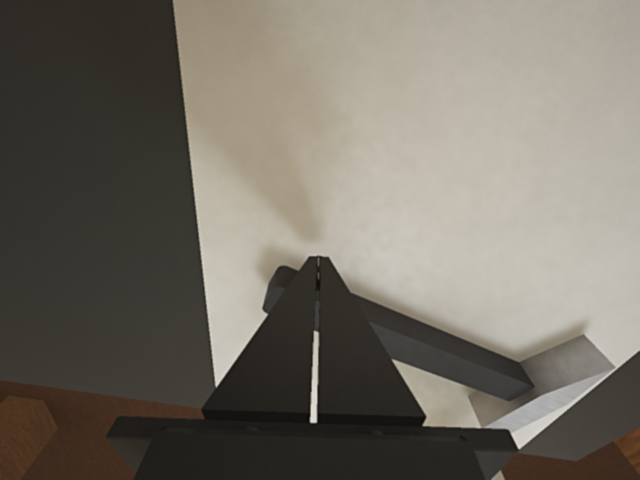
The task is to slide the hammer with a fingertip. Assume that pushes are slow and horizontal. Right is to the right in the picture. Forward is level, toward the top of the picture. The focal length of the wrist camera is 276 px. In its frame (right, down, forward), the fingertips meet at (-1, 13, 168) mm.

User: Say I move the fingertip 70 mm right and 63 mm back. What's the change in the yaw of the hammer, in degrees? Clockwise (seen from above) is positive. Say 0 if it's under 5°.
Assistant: 0

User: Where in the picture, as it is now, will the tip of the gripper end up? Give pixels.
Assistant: (415, 332)

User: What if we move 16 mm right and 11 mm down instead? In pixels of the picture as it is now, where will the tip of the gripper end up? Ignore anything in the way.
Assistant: (344, 252)

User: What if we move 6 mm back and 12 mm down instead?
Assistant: (319, 258)

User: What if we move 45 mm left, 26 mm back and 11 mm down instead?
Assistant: (253, 281)

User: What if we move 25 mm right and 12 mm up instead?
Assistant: (362, 275)
